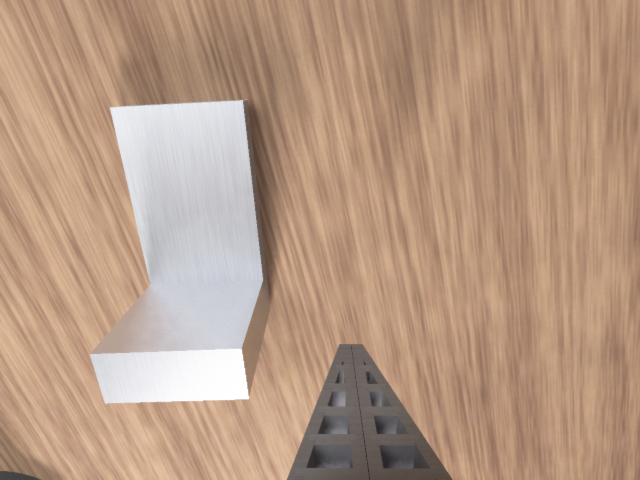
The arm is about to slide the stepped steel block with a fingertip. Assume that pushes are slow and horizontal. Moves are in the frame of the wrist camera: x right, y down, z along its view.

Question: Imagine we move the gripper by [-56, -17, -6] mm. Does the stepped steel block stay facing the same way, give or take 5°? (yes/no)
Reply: yes
